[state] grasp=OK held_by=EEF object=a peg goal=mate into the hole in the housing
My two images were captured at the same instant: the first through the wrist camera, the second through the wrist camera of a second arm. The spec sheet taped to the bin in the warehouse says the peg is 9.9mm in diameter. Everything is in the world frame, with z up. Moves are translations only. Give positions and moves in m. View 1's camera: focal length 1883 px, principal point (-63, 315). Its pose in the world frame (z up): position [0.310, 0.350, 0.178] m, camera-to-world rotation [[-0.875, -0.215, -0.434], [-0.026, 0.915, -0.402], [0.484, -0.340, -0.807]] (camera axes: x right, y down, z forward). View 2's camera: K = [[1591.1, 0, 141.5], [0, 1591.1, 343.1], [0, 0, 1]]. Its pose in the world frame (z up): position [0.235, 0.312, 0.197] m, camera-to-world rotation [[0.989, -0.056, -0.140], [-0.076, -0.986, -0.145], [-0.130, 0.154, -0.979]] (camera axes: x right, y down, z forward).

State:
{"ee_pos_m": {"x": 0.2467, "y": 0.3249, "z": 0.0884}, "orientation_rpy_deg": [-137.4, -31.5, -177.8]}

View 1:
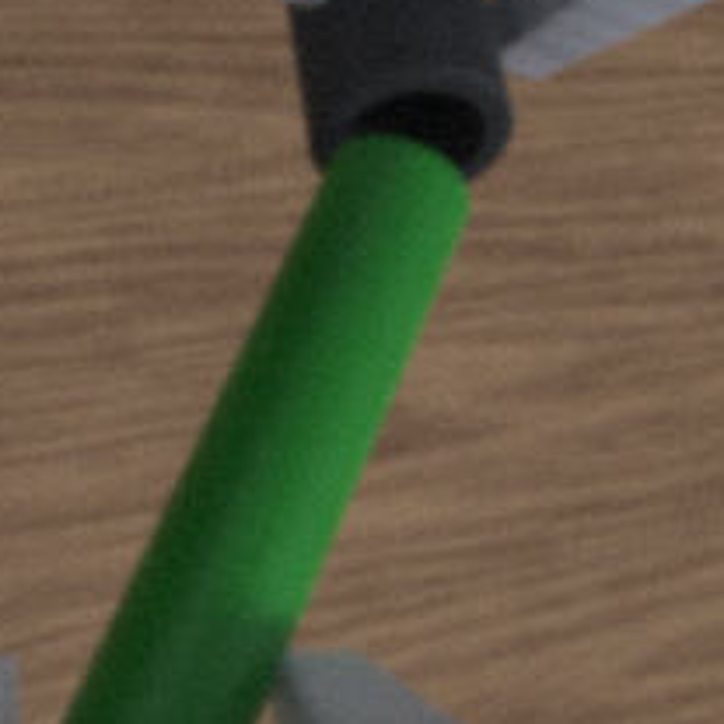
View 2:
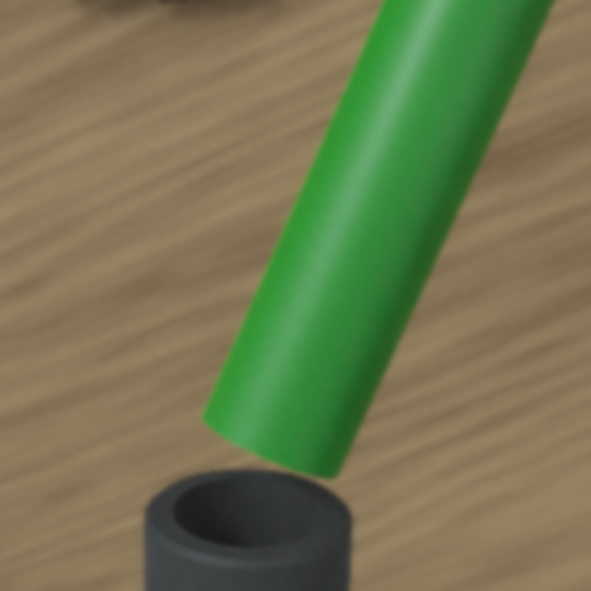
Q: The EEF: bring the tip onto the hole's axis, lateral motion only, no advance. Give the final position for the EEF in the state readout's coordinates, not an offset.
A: {"x": 0.2454, "y": 0.3248, "z": 0.0893}
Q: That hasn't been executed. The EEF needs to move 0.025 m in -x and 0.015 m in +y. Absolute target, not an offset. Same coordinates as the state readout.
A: {"x": 0.2217, "y": 0.3399, "z": 0.0884}
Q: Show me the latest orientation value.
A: [-137.4, -31.5, -177.8]
